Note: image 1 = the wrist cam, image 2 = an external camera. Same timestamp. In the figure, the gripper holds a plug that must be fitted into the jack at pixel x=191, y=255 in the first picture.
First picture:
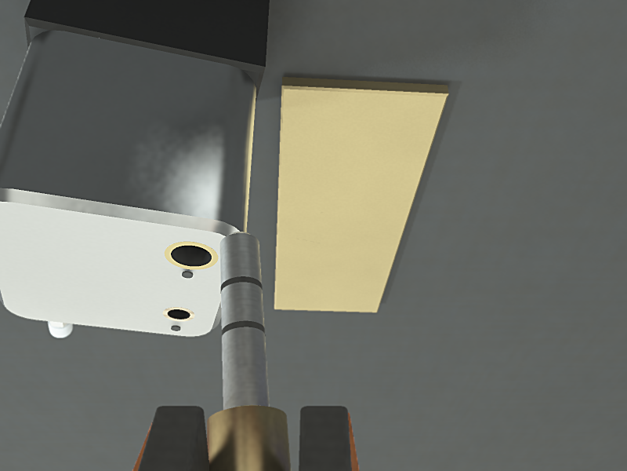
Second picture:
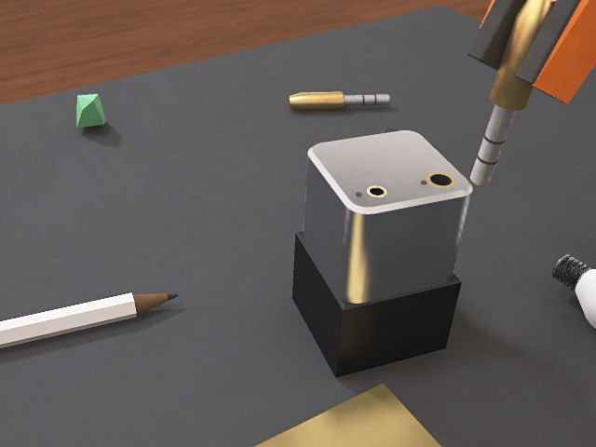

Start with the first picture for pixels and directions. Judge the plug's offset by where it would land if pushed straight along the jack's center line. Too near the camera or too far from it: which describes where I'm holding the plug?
Too near the camera.

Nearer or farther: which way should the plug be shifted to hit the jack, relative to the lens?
Farther

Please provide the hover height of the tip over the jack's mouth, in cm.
0.16 cm

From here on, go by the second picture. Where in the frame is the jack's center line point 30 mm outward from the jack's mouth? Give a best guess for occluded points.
(457, 96)

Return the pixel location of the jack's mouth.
(440, 179)

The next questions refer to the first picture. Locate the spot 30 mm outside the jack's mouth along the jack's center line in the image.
(170, 427)

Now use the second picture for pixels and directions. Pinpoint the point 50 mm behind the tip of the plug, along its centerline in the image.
(530, 37)

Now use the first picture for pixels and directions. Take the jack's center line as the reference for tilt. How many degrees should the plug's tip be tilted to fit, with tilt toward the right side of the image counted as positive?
5°

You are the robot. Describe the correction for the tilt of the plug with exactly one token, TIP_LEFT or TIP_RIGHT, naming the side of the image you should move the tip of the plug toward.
TIP_RIGHT

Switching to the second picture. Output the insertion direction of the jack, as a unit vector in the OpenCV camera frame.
[-0.04, 0.81, 0.59]

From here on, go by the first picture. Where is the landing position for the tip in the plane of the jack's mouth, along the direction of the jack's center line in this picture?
(240, 231)

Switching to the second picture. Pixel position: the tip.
(479, 181)

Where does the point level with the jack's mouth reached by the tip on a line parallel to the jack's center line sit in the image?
(478, 186)

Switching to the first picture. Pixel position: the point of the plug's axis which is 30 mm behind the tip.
(247, 420)

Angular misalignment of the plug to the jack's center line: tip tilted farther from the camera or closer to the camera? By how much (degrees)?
Farther, 2 degrees

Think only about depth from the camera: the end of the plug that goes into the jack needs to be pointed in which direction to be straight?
Toward the camera

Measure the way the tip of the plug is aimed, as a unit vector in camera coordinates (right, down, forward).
[-0.10, -0.82, 0.57]

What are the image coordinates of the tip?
(239, 239)

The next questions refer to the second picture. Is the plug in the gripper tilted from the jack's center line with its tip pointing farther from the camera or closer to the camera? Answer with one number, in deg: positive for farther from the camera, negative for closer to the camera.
+3

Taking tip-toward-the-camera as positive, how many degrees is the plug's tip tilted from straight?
-3 degrees
